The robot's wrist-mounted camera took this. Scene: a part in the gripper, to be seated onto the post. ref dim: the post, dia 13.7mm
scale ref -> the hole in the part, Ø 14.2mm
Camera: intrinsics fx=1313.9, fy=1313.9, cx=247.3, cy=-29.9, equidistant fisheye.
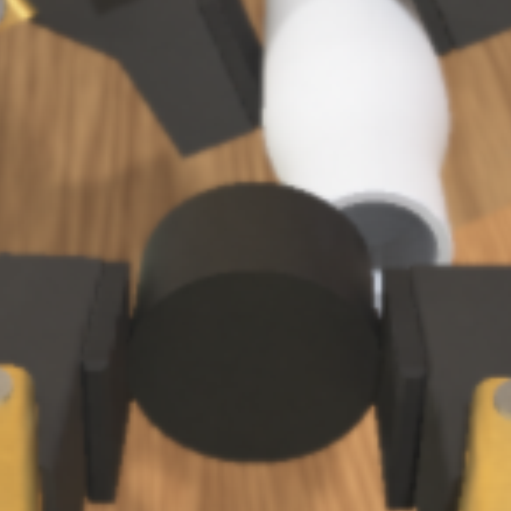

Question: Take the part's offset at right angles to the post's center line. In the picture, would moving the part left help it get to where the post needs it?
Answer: No

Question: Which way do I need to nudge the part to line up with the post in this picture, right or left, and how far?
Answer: Right, 9.4 mm

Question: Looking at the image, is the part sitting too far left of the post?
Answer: Yes
